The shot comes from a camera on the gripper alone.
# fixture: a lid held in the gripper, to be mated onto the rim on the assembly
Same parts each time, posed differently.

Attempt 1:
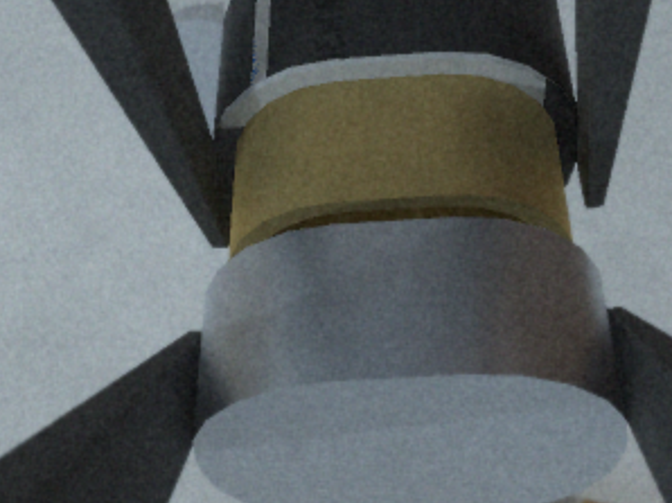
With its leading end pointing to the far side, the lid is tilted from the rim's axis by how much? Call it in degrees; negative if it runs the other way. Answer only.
0
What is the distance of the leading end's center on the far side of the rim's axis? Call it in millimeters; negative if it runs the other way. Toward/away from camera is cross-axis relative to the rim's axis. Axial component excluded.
0.0
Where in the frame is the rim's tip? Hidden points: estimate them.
(401, 279)
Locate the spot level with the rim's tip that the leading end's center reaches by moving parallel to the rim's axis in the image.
(401, 279)
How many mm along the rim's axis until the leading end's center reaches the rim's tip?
5.9 mm

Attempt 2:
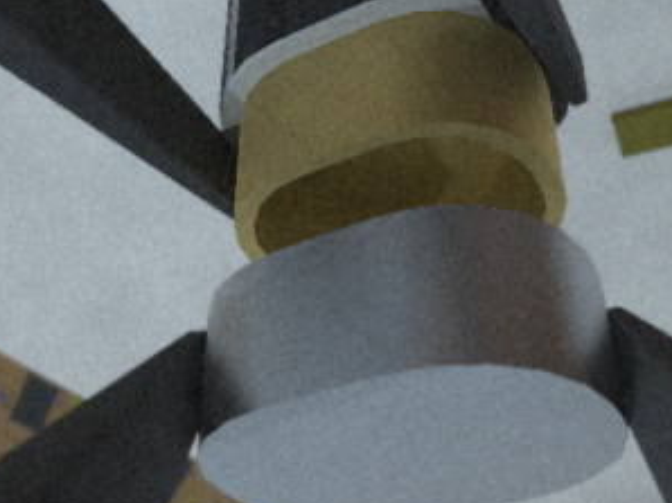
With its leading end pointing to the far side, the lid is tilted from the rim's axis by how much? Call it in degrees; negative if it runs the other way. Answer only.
0
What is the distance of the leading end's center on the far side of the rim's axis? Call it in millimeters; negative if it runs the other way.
0.0
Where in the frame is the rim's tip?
(398, 223)
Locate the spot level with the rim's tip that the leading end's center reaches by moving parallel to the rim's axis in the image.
(398, 223)
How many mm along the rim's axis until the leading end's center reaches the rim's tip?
16.6 mm

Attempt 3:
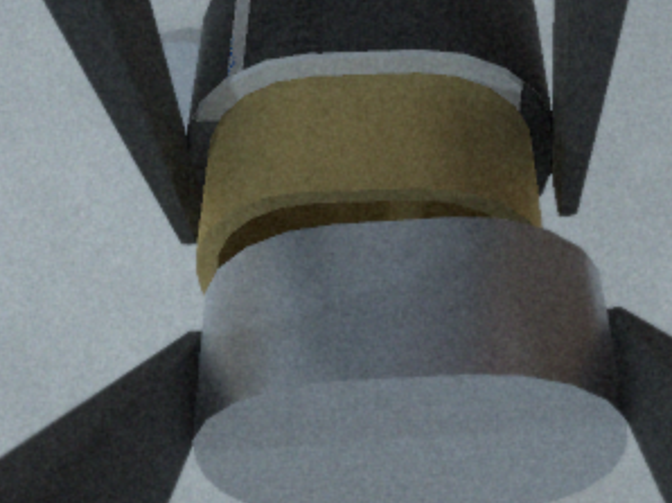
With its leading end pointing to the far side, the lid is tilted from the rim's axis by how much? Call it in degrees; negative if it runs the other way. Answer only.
-3
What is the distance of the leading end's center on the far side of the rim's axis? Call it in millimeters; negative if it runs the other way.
+2.1
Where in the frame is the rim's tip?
(371, 278)
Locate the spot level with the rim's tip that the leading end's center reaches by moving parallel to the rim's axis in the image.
(402, 286)
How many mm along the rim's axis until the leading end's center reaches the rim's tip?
4.8 mm

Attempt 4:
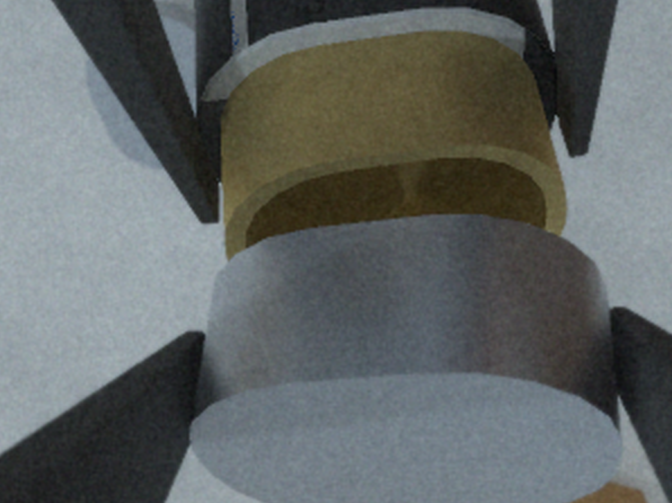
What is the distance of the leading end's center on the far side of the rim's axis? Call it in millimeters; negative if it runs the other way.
+3.1
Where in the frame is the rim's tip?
(396, 238)
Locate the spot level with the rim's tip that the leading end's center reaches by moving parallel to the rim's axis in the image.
(398, 249)
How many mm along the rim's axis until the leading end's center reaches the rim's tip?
11.6 mm
